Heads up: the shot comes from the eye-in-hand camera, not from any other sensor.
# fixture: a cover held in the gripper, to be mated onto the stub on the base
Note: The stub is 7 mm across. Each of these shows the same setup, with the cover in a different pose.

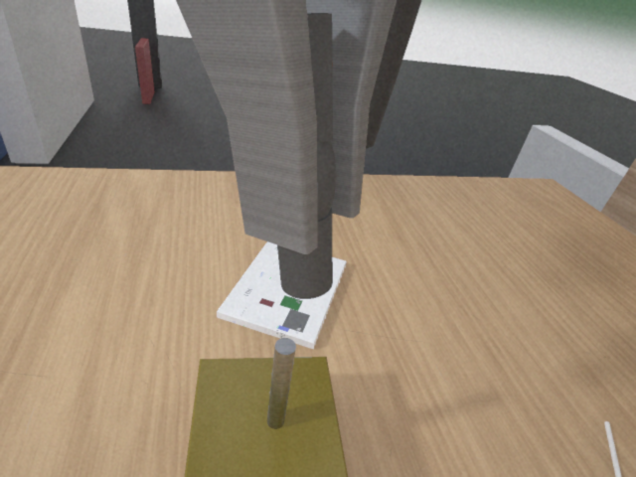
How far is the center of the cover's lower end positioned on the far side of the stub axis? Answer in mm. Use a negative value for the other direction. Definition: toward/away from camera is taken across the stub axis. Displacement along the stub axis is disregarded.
-0.7
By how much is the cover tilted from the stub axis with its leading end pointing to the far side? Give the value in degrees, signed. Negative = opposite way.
-4
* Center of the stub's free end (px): (285, 346)

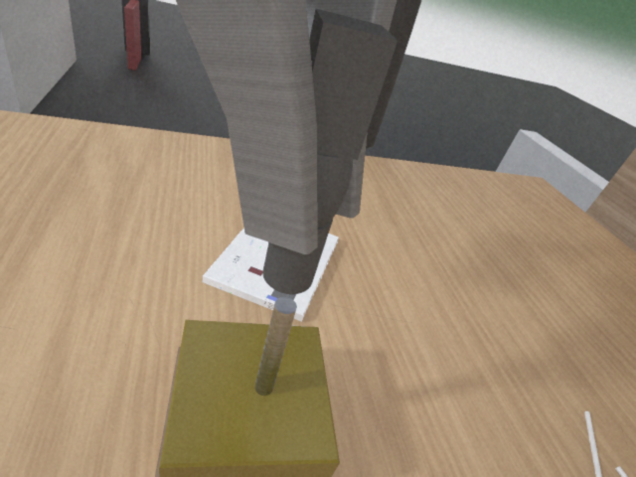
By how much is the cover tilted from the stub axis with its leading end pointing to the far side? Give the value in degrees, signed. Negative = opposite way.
1
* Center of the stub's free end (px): (285, 305)

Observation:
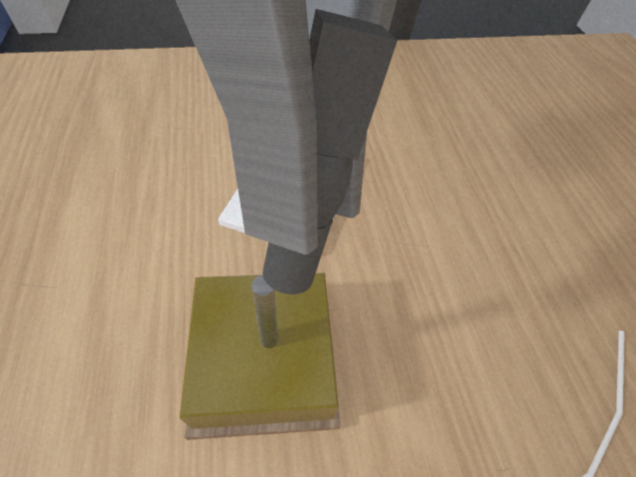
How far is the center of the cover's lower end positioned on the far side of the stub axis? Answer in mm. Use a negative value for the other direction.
-2.6
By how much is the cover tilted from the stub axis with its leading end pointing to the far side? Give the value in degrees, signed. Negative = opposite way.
-15
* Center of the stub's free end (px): (263, 285)

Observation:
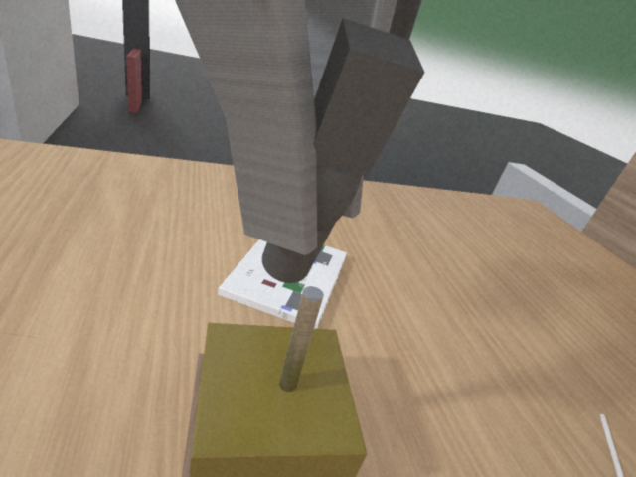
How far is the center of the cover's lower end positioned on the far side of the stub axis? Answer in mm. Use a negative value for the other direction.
-4.5
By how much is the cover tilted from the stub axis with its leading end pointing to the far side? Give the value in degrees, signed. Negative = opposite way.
16
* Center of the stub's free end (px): (313, 293)

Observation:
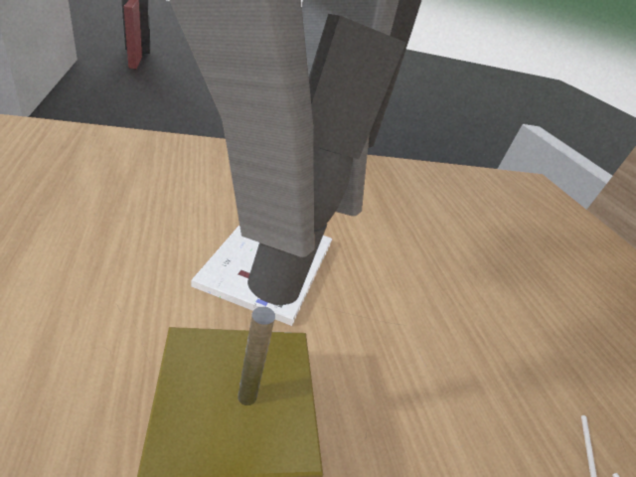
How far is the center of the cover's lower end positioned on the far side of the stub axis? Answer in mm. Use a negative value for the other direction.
-1.4
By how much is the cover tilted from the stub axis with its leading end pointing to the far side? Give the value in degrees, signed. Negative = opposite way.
-9
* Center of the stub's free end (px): (263, 315)

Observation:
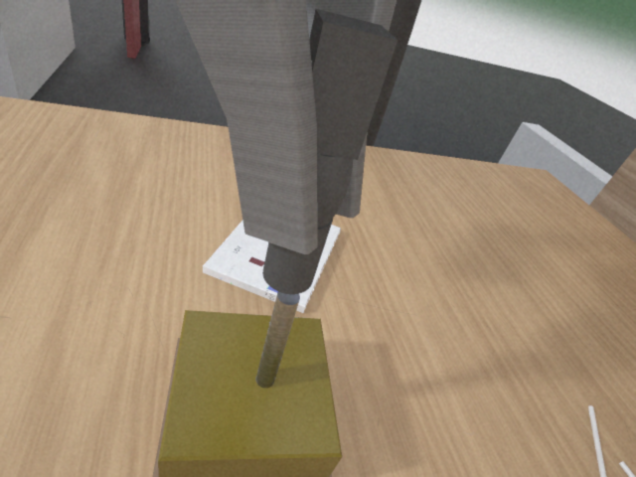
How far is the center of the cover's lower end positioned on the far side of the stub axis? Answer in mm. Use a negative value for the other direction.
0.8
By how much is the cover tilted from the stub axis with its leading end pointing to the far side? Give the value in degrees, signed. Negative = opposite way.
0
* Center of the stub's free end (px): (288, 296)
